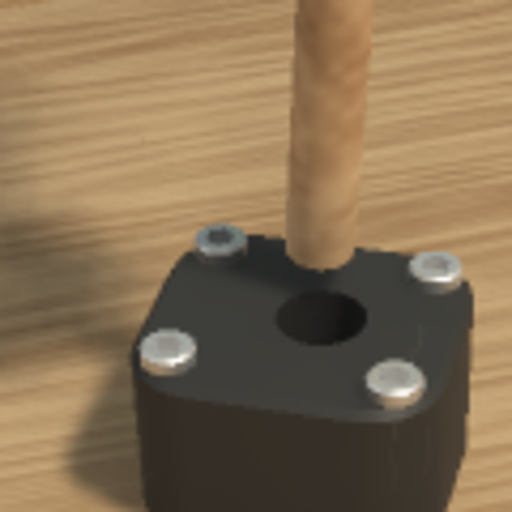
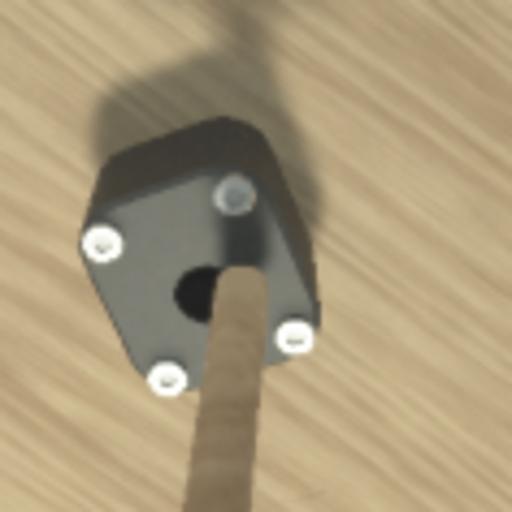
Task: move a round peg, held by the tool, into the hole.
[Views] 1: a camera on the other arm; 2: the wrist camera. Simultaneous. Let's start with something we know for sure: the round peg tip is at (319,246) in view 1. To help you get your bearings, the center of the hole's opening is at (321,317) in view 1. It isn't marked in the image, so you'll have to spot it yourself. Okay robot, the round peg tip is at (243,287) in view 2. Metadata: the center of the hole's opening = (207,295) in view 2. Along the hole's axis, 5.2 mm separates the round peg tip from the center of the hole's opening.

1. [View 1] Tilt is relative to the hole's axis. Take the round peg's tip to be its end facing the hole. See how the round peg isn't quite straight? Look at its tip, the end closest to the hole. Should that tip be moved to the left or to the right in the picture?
Right
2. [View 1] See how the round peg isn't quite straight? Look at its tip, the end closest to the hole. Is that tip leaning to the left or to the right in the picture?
Left
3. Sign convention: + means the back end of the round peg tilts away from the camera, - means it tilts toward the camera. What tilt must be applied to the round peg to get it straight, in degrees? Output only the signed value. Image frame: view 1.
+7
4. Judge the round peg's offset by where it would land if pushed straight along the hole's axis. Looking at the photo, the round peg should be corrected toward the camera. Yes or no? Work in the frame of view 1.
Yes
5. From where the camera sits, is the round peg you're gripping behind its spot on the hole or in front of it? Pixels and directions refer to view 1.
Behind
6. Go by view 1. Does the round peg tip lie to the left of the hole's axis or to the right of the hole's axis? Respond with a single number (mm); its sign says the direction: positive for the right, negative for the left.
-0.1
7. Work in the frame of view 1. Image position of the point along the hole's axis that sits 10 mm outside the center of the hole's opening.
(320,246)
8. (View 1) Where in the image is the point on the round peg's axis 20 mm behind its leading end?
(328,108)
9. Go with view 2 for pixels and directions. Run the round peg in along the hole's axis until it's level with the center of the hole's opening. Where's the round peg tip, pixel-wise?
(243,271)
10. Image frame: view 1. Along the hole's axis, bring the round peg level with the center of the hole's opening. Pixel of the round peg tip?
(320,282)
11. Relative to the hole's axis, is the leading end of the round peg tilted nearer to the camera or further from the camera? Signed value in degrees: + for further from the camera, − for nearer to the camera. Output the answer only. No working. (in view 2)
-7
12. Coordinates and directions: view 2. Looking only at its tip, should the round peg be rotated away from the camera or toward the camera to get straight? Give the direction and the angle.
Away from the camera, 7°
